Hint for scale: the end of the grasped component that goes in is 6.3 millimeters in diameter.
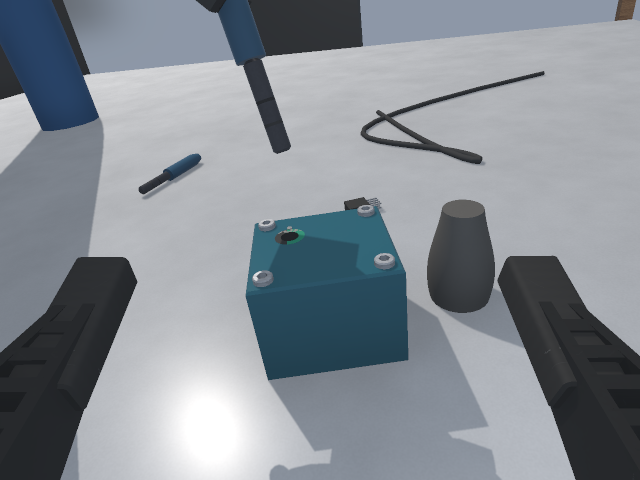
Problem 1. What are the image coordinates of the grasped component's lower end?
(283, 151)

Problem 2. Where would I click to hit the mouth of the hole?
(289, 236)

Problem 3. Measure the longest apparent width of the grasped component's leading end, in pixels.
13

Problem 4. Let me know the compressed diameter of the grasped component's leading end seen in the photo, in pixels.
1

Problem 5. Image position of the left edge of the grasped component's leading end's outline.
(276, 153)

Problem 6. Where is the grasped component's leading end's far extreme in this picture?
(283, 151)

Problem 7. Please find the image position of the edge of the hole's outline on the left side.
(280, 238)

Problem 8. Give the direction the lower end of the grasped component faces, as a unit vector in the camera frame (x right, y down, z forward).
[0.31, 0.91, 0.27]

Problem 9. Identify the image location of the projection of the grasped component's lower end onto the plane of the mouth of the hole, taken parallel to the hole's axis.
(297, 233)

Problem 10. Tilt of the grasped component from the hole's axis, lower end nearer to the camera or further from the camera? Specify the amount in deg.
15° nearer

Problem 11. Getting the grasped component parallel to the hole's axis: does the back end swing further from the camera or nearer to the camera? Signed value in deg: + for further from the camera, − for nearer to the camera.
-15

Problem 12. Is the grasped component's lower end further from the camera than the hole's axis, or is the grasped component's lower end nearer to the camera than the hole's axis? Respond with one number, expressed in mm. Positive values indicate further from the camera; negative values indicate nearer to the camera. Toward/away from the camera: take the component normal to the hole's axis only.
1.3

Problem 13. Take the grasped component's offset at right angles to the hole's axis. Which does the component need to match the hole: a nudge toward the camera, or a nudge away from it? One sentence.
It needs a nudge toward the camera.

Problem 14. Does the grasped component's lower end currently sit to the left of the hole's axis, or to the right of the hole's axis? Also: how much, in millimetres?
3.0 mm right

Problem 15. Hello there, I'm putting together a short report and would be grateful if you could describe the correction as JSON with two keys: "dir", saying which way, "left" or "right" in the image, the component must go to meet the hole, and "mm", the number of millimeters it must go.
{"dir": "left", "mm": 3.0}

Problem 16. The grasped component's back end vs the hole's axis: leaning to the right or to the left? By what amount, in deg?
9° left

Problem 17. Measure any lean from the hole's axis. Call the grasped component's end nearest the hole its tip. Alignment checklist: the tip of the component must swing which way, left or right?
left
